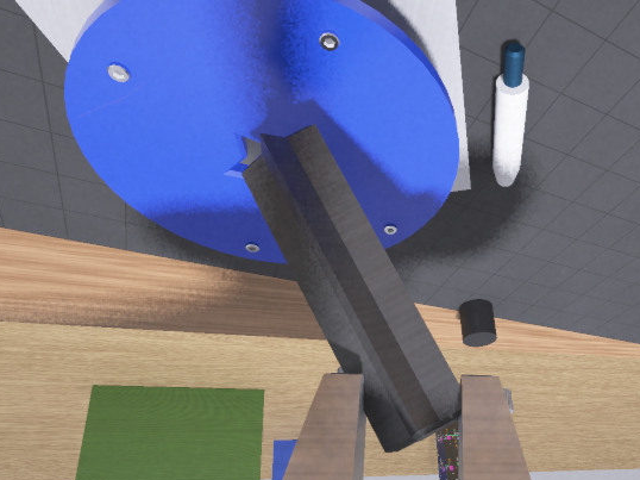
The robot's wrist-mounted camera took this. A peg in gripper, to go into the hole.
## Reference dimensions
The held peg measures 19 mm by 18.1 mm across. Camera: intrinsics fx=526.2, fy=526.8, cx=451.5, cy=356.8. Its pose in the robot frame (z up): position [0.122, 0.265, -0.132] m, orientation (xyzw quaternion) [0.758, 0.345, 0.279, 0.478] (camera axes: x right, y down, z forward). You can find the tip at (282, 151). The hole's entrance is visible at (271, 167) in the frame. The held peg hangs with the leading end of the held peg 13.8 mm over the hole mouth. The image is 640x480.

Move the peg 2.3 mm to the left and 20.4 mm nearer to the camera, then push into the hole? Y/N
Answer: No. That move goes the wrong way. Swing the peg's back end 26.1 degrees to the left and 3.3 degrees nearer to the camera, pivoting on its tip. Roll it 6.9 degrees anticlockwise, as seen from its back end. Shift the peg 2.3 mm to the left and 20.4 mm further from the camera. Then push it straight in.
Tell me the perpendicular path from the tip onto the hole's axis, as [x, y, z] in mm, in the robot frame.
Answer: [9.4, -18.3, 0.0]
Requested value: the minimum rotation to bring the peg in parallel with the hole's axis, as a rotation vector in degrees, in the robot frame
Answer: [12, -23, 0]
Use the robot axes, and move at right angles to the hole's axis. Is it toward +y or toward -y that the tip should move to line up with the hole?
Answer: -y
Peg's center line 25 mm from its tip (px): (334, 248)
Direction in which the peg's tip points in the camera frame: [-0.48, -0.86, 0.16]
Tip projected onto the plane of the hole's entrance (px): (284, 105)
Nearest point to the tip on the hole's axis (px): (269, 210)
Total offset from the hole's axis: 20.6 mm
